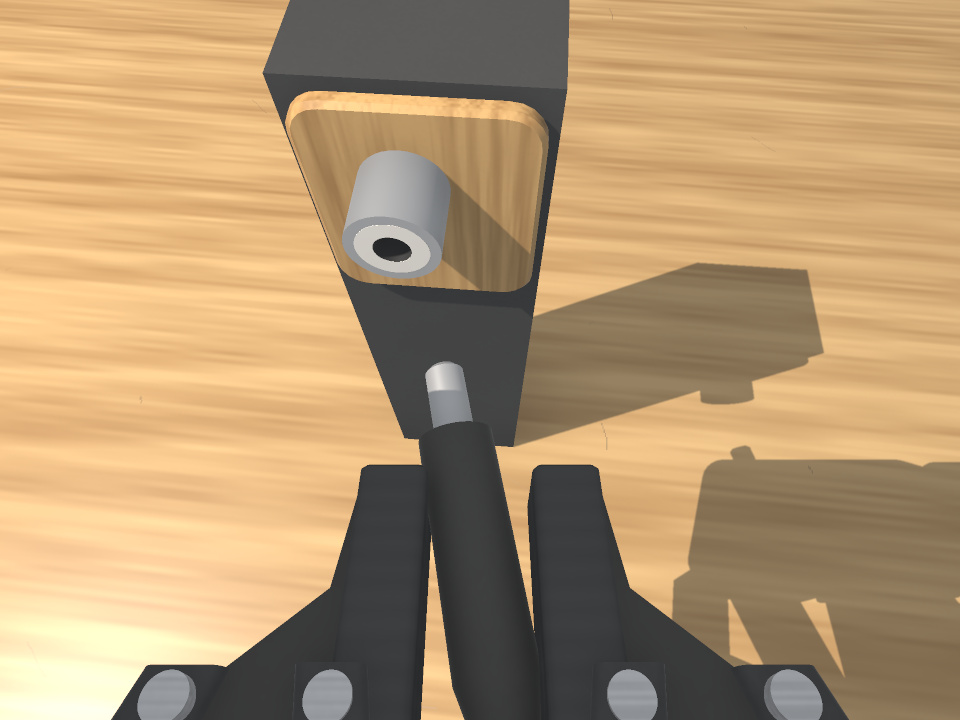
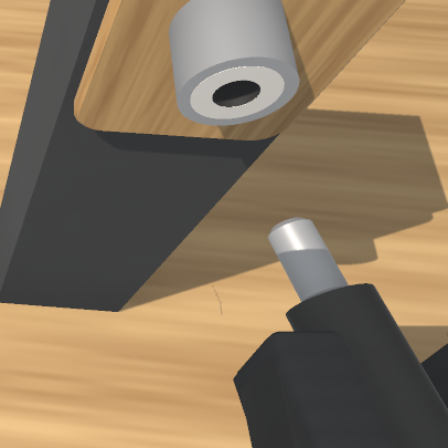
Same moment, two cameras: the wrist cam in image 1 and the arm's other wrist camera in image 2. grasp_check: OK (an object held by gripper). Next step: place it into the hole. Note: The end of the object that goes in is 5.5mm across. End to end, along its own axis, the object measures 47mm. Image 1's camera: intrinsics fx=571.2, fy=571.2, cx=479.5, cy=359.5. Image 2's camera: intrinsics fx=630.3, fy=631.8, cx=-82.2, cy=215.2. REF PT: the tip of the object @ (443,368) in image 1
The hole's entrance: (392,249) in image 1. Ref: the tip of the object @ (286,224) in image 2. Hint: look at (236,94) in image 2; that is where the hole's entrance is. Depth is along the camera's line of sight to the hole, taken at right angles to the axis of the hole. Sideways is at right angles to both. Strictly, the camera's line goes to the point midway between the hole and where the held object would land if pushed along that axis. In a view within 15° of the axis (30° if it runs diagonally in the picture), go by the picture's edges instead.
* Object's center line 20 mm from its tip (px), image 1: (466,501)
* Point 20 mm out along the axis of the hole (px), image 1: (368,376)
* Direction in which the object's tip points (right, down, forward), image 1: [-0.18, -0.85, 0.50]
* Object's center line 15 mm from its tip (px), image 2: (345,332)
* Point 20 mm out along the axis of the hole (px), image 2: (259,233)
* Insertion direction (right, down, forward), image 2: [0.09, -0.89, 0.44]
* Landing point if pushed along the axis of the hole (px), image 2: (269,135)
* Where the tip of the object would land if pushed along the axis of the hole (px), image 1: (453,287)
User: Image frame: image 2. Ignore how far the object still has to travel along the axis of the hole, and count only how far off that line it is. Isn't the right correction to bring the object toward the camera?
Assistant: Yes
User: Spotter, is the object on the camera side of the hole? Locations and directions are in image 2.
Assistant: No
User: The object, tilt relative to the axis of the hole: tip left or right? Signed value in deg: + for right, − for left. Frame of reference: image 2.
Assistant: -15
